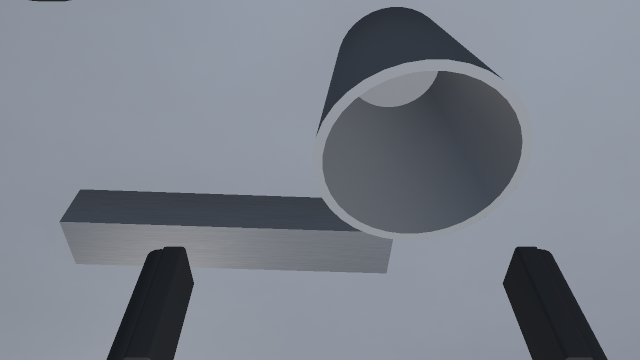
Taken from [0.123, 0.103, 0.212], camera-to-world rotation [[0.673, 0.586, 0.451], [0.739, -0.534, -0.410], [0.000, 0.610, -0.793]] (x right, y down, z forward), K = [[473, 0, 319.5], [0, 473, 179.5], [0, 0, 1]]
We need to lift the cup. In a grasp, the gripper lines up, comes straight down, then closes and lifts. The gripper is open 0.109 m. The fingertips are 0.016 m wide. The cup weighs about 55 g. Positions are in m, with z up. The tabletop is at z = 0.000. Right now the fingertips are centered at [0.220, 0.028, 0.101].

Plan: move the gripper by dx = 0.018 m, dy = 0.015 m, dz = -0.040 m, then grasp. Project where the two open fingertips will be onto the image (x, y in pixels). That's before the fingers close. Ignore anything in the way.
[267, 198] and [531, 198]

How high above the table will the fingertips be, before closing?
0.061 m

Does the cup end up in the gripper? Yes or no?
No
